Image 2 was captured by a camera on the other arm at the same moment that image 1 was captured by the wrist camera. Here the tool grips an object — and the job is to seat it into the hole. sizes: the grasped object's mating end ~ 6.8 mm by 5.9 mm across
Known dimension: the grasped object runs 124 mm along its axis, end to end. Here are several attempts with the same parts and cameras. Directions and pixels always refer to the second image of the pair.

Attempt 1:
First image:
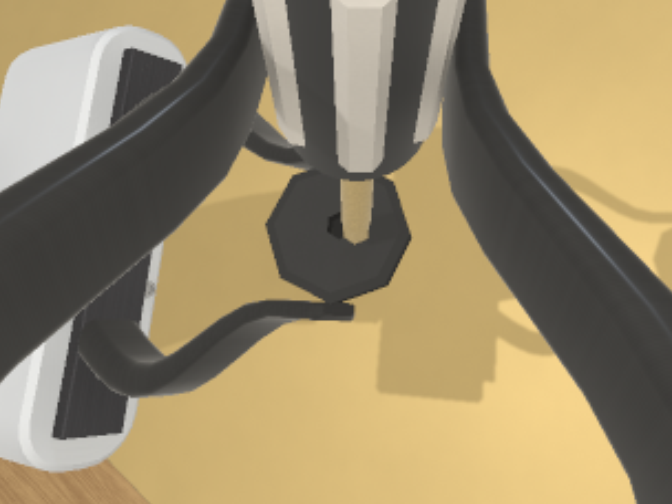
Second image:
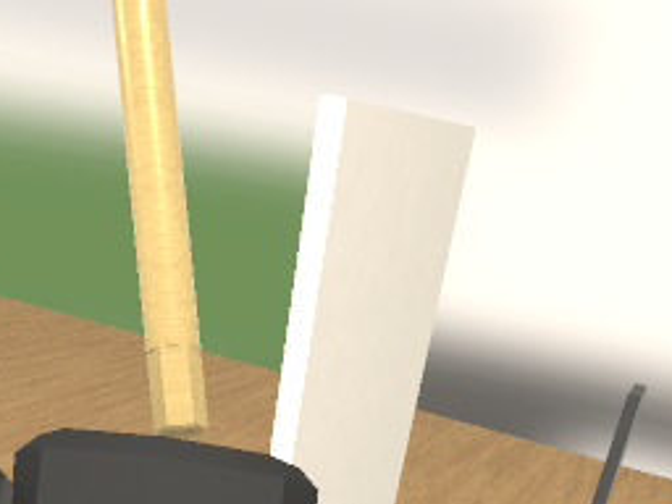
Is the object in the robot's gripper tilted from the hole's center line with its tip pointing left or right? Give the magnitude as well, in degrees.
right, 12°
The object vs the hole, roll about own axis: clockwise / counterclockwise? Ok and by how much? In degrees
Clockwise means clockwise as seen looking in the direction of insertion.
0°

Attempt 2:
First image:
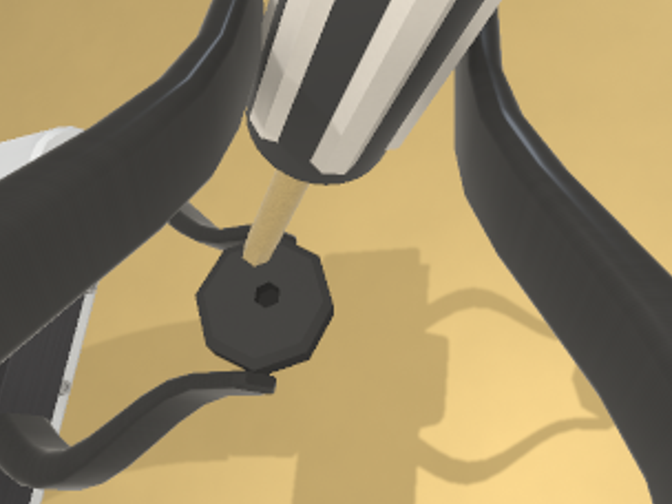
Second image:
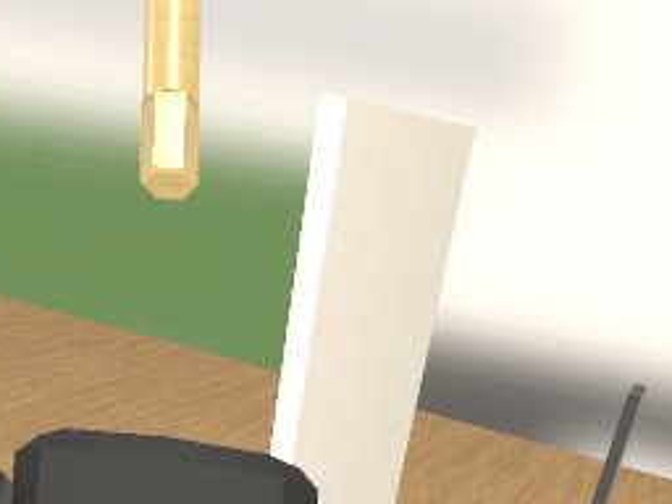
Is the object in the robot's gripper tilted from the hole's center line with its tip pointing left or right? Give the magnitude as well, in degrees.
right, 4°
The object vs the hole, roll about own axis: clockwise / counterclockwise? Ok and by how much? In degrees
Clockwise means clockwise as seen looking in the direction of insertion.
0°

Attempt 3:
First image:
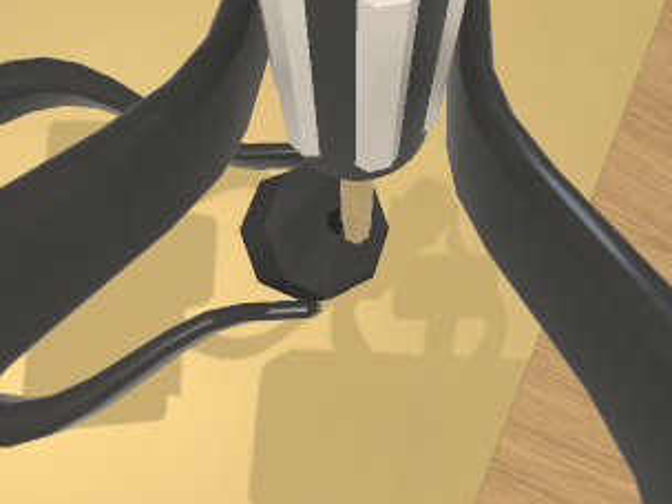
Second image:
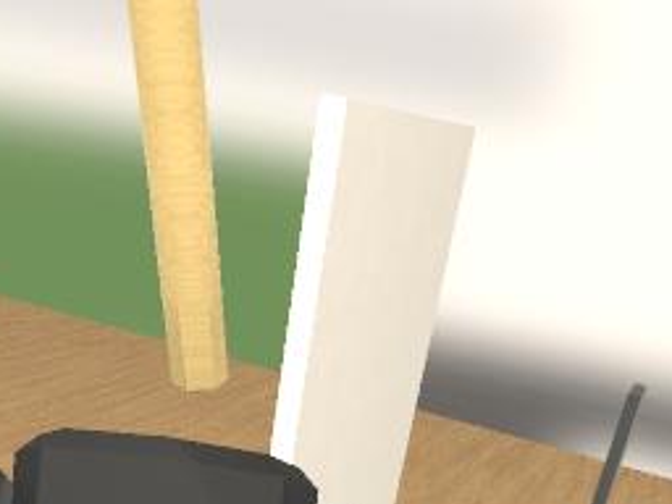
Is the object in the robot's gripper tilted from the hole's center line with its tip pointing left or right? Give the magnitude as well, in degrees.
right, 12°
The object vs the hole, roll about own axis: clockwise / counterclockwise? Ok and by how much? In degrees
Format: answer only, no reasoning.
counterclockwise, 3°

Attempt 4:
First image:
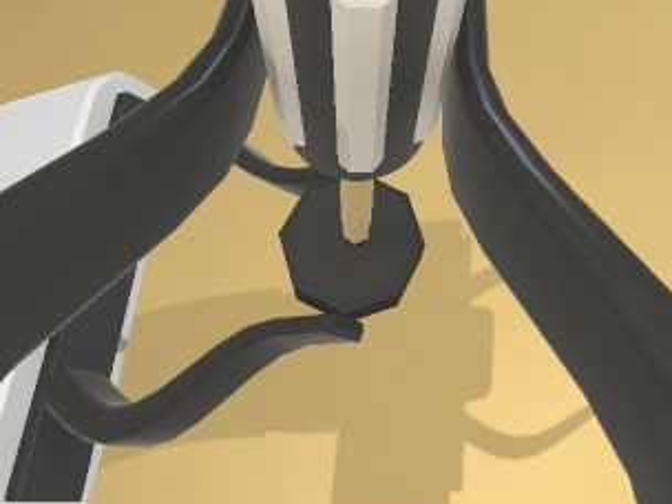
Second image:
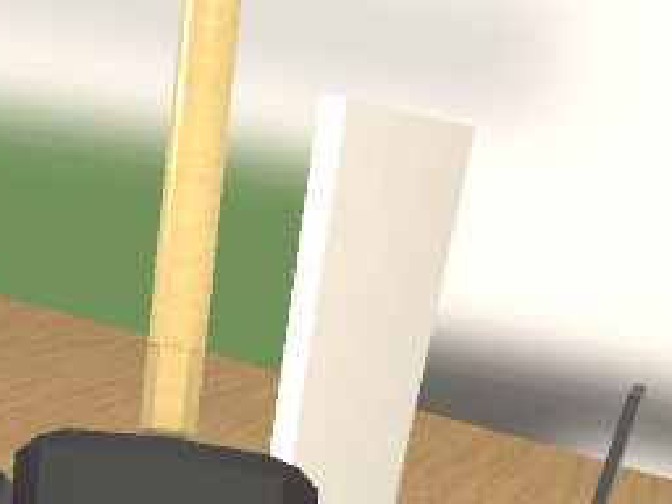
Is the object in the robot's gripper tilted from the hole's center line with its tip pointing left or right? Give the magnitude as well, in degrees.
0°
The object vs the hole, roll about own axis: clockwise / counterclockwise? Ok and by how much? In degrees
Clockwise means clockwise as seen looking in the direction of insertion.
0°
